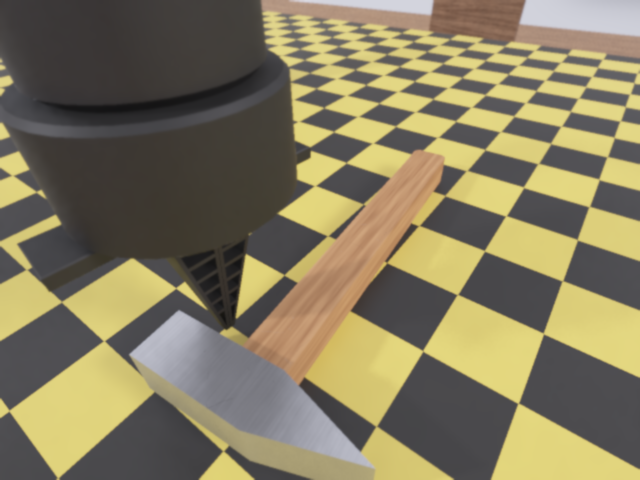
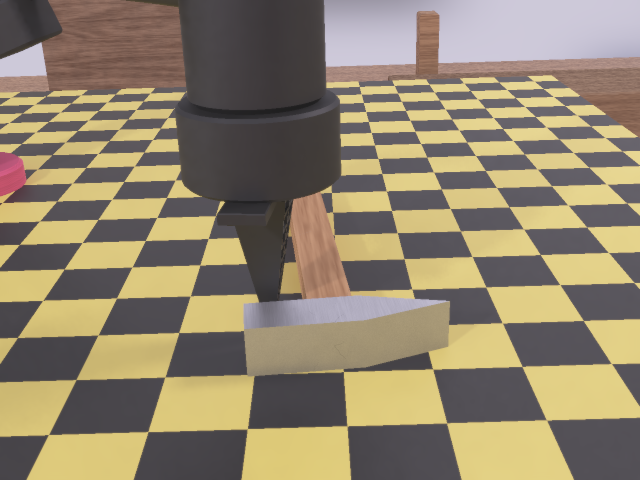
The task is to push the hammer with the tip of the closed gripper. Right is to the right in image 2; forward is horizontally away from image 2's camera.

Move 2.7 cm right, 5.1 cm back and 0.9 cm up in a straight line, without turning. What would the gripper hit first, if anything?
The hammer
